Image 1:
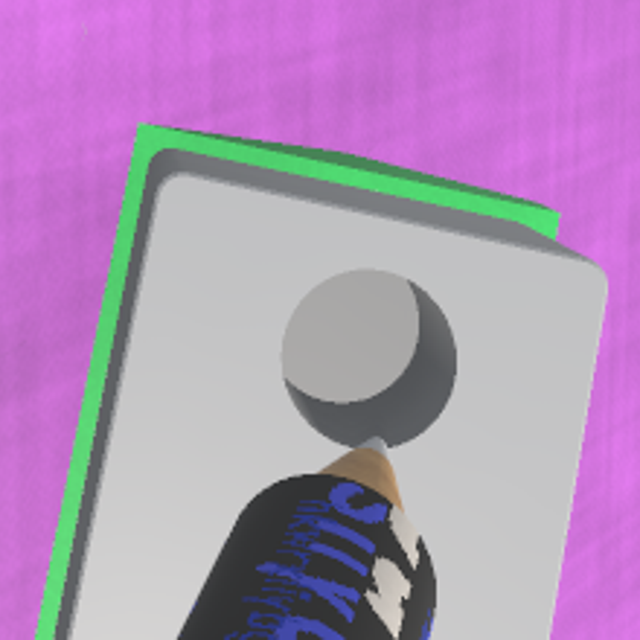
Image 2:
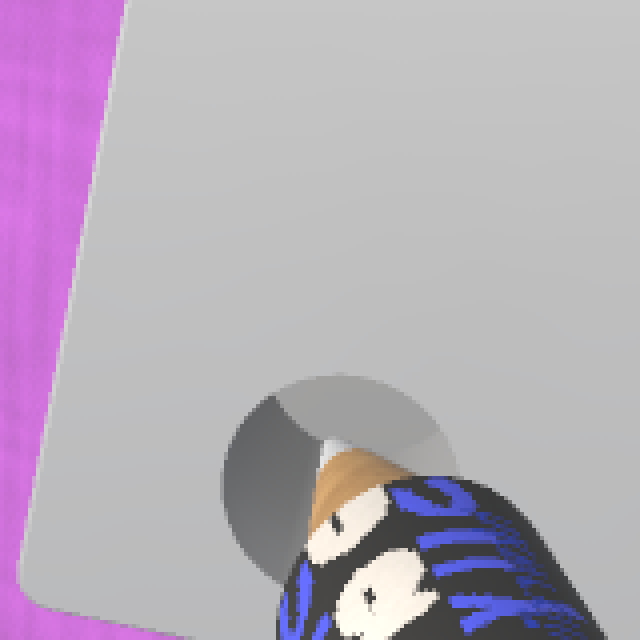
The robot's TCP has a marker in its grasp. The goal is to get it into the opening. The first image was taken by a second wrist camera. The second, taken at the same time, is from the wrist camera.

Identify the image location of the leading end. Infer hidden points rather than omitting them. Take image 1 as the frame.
(377, 445)

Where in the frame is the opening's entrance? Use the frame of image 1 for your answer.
(369, 359)

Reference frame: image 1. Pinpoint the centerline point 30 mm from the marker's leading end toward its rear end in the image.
(332, 570)

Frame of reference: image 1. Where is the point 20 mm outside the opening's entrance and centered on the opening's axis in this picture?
(399, 398)

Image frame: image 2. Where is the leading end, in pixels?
(334, 449)

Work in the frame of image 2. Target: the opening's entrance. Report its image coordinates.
(341, 489)

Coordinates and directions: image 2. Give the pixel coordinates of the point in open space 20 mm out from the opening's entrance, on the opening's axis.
(311, 632)

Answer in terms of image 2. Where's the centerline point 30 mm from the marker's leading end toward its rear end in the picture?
(413, 610)

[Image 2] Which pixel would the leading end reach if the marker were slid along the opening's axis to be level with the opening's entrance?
(344, 401)

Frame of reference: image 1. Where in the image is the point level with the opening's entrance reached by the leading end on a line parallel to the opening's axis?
(366, 428)

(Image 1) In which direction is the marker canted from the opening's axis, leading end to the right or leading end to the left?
Right

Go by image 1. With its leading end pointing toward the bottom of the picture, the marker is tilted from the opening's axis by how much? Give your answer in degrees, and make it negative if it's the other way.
-8.0

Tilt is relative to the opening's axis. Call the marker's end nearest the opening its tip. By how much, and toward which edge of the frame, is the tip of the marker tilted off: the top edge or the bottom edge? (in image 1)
8.0° toward the top edge

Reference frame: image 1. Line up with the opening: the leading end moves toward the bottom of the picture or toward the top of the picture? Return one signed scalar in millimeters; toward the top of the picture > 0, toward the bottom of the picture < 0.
7

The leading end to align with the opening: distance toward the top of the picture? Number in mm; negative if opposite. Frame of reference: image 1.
7
